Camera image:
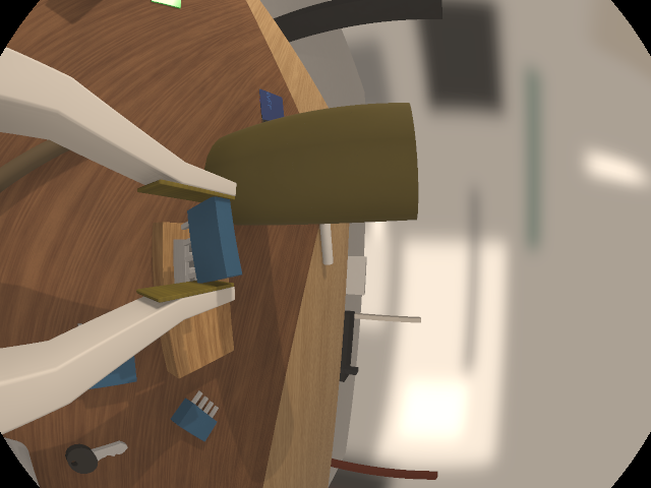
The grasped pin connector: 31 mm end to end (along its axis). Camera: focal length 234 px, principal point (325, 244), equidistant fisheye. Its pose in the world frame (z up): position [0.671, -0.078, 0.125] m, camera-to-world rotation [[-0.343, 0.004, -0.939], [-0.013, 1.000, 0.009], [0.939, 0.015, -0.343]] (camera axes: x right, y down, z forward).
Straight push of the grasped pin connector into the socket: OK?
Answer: No. Tilt the grasped pin connector's tail end 14° toward the bottom of the picture and 3° away from the viewer, pivoting on its leading end. Move the grasped pin connector 10 mm toward the bottom of the picture and 9 mm away from the viewer. Then push it straight in.
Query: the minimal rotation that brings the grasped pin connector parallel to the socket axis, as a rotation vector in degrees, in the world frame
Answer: [-14, -1, 0]
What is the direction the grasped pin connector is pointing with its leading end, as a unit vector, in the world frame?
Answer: [-0.01, 0.25, -0.97]
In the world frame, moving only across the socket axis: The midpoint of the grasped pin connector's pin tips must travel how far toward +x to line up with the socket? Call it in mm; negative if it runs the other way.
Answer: -7
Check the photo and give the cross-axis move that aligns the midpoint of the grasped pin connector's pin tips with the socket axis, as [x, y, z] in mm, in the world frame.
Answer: [-7.3, 10.9, 0.0]
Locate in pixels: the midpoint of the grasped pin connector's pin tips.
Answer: (186, 251)
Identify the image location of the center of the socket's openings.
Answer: (192, 271)
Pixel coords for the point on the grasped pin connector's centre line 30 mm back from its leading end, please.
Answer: (226, 235)
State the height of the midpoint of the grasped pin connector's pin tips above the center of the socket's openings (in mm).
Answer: 4 mm
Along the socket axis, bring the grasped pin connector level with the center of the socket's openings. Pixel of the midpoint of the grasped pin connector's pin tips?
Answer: (181, 251)
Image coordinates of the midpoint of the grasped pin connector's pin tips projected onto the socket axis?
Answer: (197, 272)
